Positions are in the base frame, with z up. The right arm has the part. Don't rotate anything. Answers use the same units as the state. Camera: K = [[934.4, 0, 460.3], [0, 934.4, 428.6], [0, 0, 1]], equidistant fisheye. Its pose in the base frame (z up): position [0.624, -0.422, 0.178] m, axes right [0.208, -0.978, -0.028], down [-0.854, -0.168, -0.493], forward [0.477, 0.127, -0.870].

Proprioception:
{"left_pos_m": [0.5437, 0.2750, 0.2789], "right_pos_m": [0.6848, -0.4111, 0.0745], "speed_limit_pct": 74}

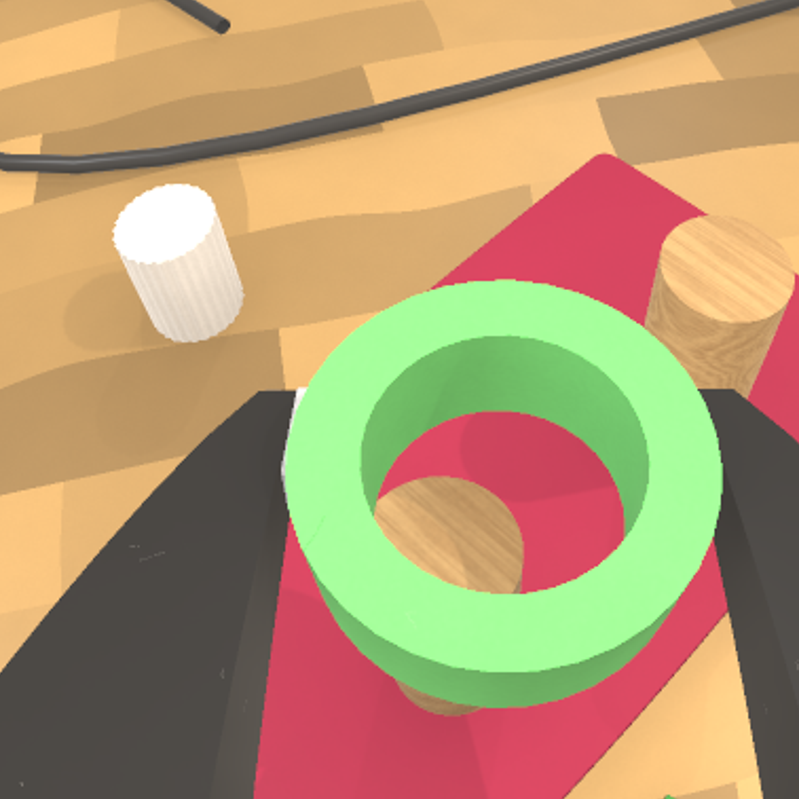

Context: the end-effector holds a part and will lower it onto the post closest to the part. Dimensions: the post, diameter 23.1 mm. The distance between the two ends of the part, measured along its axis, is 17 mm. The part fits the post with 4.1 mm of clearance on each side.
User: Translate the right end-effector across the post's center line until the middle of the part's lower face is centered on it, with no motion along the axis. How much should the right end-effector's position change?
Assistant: [-0.0014, 0.0081, 0.0000]
